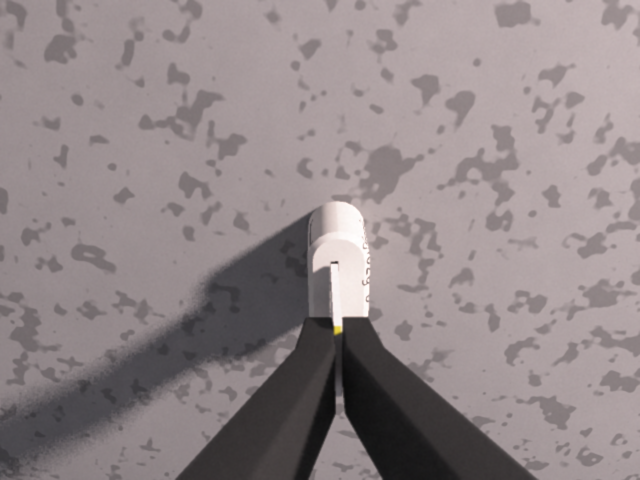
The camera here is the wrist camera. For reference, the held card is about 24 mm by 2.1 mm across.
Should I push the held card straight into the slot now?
Yes. It's lined up and straight, so guide it straight in.
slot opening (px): [334, 294]
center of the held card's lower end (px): [334, 296]
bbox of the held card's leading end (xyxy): [330, 263, 337, 328]
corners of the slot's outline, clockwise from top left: [330, 261], [338, 261], [338, 326], [331, 326]
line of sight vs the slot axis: 32°
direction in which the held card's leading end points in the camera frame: [0.00, -0.45, 0.89]
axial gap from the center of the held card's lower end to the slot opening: 1.2 mm
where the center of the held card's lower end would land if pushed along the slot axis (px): [334, 294]
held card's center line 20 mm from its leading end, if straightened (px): [336, 335]
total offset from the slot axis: 0.1 mm
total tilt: 0°
